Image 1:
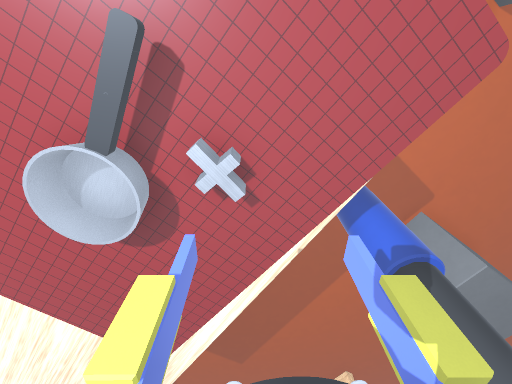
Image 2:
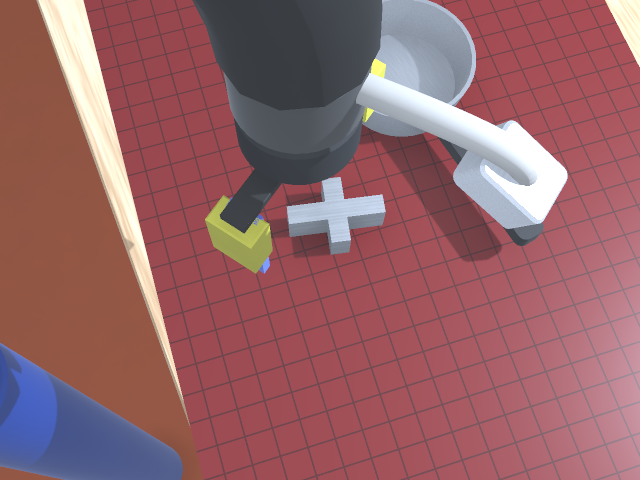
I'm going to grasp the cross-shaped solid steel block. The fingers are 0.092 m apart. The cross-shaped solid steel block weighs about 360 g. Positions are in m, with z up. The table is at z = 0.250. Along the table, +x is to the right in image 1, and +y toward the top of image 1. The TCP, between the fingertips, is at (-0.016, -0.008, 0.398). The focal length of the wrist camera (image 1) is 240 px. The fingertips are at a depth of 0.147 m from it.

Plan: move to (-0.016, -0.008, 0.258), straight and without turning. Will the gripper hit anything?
Yes.
